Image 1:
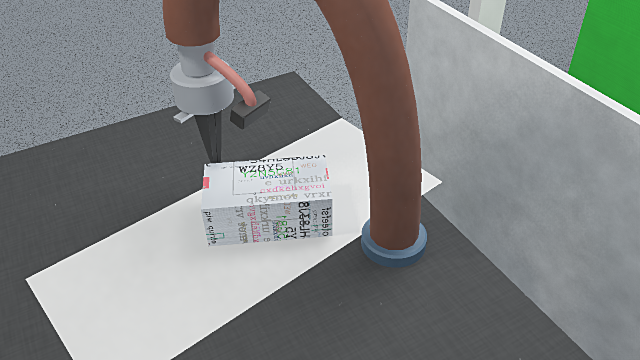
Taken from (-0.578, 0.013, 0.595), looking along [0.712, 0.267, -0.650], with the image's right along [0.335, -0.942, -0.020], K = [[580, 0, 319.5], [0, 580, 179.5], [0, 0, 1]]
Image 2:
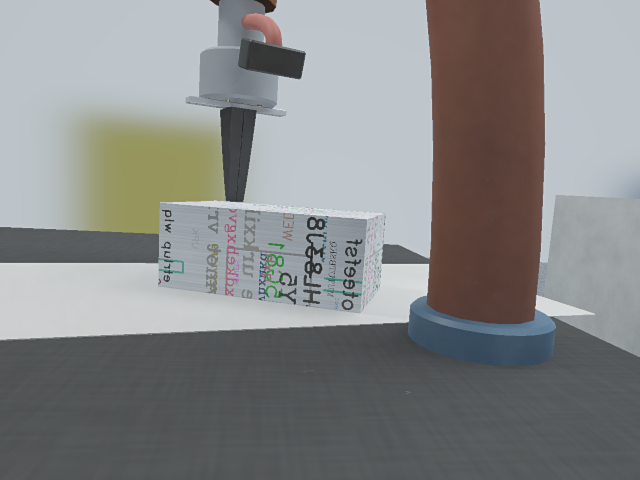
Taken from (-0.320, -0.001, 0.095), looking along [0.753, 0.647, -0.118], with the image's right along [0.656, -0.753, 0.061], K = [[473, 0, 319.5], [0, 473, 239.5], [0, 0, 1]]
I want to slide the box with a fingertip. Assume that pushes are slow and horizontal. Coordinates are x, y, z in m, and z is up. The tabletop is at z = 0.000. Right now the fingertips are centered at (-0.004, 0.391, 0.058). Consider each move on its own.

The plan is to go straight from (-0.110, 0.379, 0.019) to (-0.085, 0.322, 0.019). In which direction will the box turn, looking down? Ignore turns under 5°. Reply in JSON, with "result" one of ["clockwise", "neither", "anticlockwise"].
{"result": "anticlockwise"}

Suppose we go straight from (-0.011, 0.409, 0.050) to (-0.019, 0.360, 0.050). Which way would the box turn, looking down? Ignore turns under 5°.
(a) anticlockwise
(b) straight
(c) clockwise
a

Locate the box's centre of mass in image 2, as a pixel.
(276, 248)

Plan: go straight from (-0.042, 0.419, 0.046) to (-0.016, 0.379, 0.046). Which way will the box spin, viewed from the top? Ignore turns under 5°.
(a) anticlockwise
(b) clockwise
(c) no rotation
b

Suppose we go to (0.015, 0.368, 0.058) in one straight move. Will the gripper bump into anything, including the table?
No

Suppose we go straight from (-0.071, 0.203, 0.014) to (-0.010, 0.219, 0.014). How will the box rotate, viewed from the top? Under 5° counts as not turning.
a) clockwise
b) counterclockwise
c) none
b

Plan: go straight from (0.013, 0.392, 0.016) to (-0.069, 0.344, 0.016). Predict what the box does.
It slides, and turns counterclockwise by about 35° (seen from above).

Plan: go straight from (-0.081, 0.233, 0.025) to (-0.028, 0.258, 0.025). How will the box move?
It slides, and turns counterclockwise by about 20° (seen from above).

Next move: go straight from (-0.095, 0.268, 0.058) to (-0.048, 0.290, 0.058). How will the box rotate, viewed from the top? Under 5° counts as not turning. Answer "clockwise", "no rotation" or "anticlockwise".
no rotation

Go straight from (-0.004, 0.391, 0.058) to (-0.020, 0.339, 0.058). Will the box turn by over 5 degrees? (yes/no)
yes

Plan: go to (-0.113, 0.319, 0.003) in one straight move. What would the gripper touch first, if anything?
The box

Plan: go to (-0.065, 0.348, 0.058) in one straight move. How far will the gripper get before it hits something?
About 0.006 m
